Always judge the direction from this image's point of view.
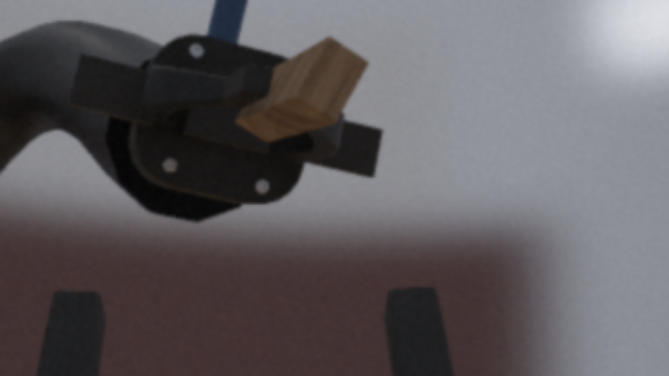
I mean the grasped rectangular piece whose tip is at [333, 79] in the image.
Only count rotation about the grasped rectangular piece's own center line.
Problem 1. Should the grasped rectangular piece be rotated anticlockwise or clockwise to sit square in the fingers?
anticlockwise
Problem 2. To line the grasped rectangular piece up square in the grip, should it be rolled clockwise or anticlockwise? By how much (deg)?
19 deg anticlockwise
